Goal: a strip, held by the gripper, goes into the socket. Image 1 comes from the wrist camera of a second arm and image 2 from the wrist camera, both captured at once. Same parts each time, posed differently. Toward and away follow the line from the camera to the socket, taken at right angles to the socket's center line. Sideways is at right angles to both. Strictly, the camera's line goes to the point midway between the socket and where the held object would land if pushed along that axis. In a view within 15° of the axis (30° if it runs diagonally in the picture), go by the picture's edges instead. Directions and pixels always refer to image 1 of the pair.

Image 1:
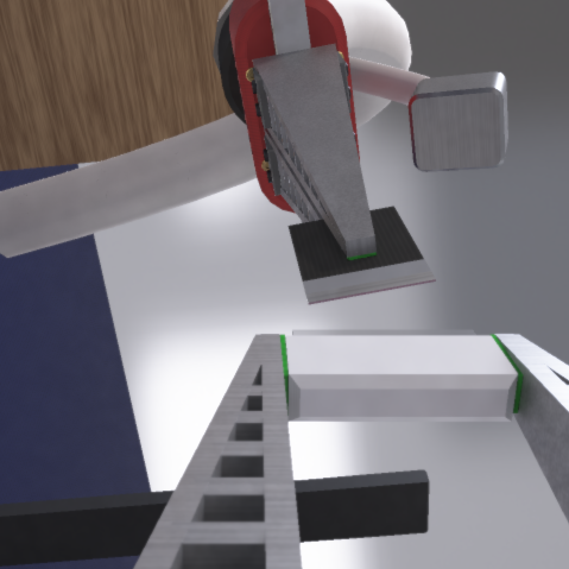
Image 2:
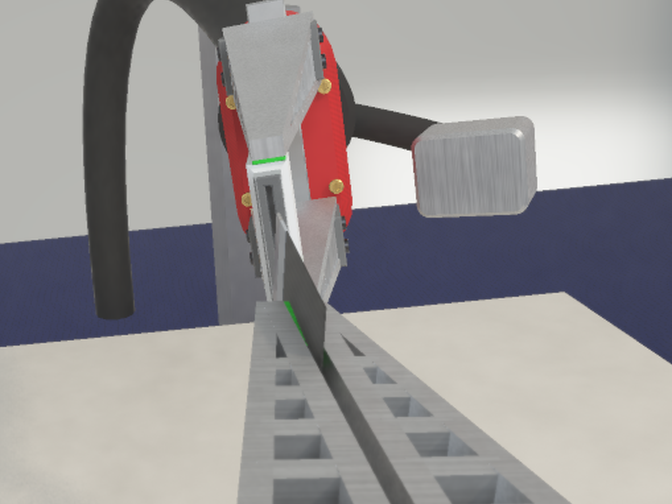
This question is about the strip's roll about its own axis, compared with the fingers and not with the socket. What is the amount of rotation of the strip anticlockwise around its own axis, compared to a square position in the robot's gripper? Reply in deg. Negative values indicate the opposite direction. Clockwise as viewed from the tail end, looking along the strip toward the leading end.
0.0

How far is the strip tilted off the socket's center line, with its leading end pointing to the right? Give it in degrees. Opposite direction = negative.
0.4

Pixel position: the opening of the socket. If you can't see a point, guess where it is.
(381, 342)

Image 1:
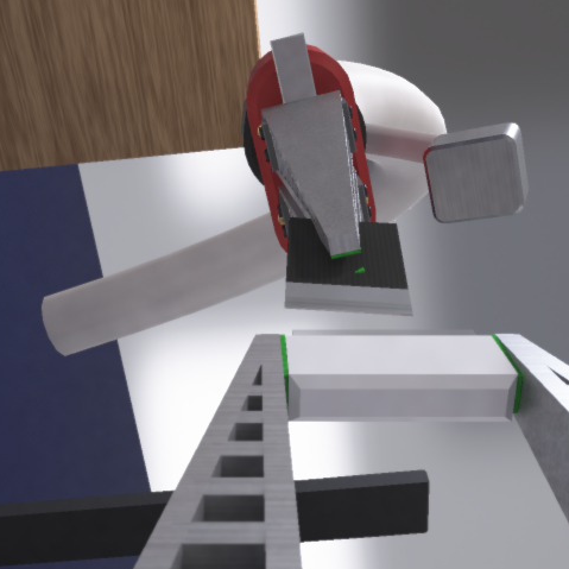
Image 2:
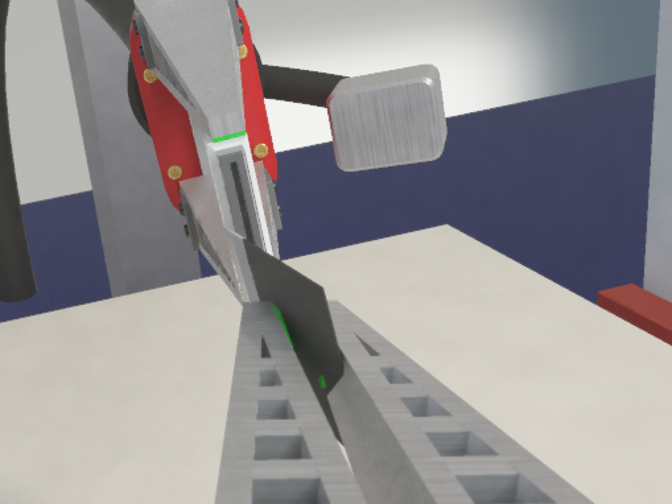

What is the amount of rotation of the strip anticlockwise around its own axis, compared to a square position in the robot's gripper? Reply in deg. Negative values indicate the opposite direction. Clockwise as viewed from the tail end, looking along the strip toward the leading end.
16.6

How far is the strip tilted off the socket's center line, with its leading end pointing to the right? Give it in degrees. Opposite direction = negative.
-7.7

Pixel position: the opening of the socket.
(381, 342)

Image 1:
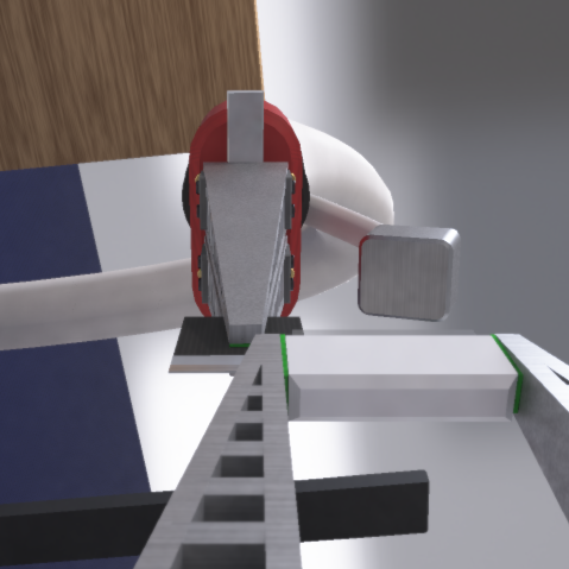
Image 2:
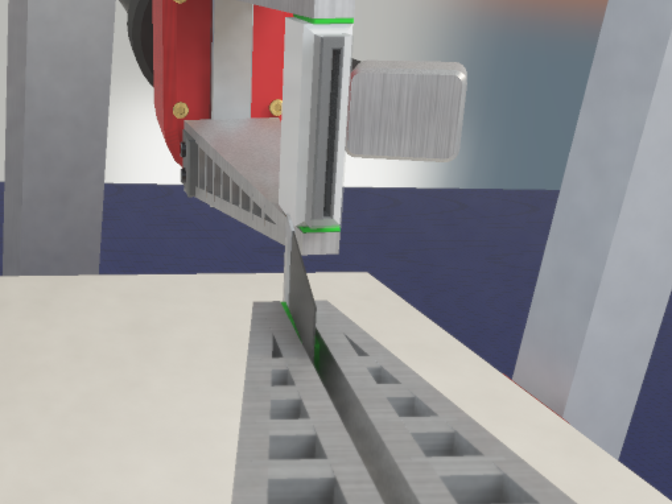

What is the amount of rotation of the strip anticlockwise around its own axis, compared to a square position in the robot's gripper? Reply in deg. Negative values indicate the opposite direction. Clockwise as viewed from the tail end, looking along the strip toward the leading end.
0.0

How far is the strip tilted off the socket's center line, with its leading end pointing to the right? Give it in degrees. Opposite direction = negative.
1.7

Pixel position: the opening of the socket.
(381, 342)

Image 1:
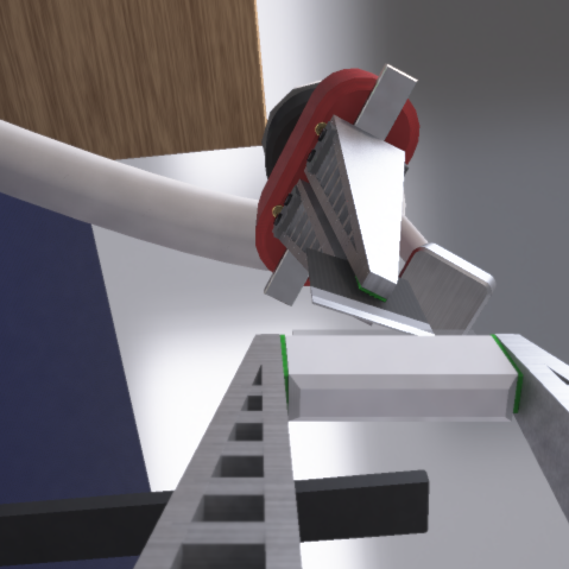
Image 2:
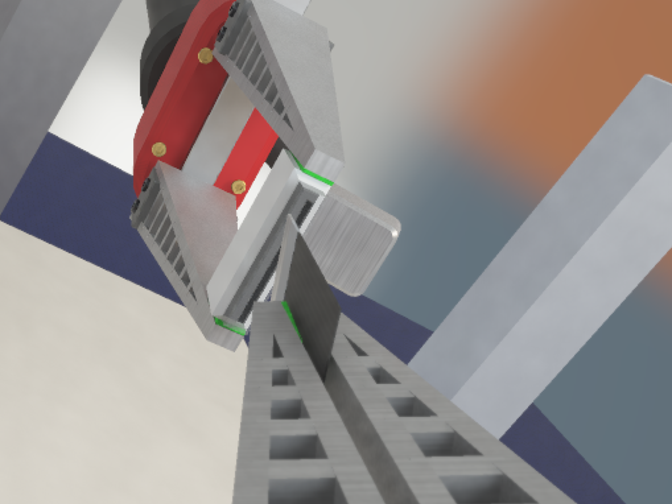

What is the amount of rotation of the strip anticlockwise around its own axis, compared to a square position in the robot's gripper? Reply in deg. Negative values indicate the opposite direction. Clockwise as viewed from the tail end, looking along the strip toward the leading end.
-8.6

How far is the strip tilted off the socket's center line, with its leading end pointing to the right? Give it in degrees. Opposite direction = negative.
-1.2

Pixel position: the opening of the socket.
(381, 342)

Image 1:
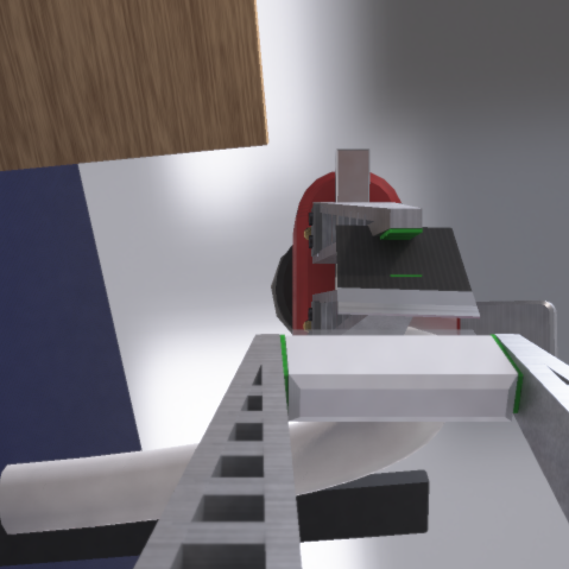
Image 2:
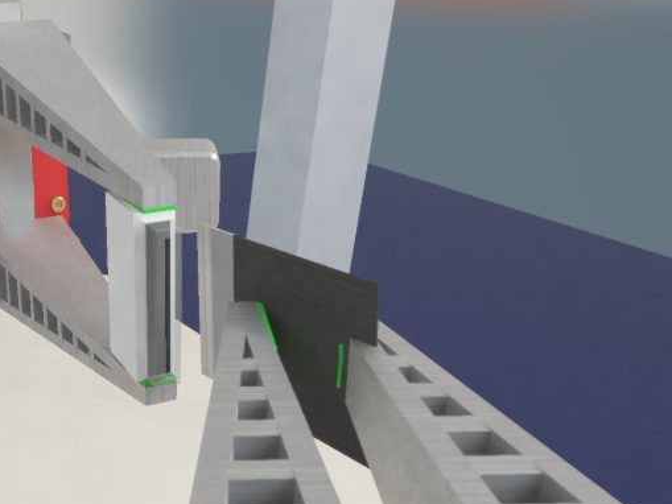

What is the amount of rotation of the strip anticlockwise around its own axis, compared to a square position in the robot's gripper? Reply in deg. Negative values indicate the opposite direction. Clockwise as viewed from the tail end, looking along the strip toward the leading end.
2.0

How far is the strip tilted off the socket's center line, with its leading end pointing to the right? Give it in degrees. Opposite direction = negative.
-7.9

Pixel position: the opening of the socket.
(381, 342)

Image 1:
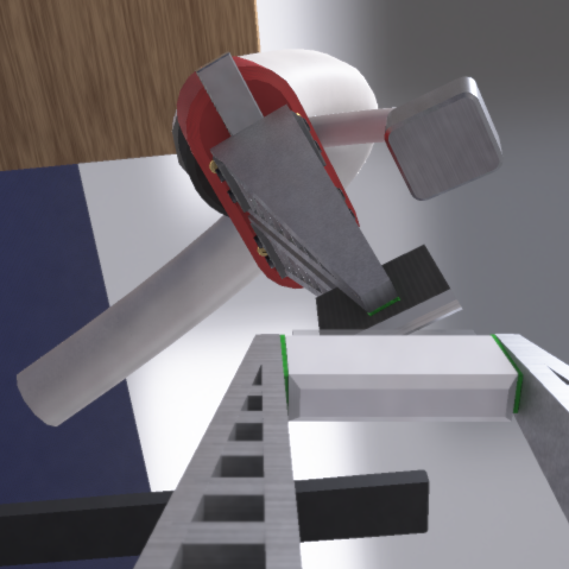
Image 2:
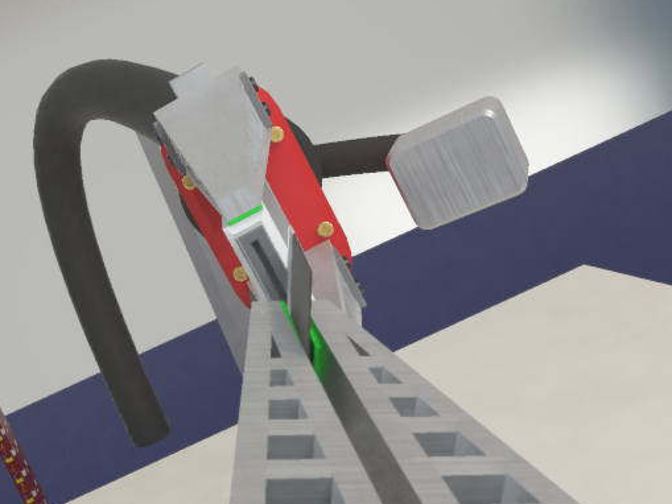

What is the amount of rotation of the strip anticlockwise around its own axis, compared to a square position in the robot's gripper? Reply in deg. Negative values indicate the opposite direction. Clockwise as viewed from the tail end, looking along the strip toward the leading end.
-0.4

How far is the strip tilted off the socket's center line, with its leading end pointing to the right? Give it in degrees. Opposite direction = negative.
-1.6

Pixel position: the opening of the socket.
(381, 342)
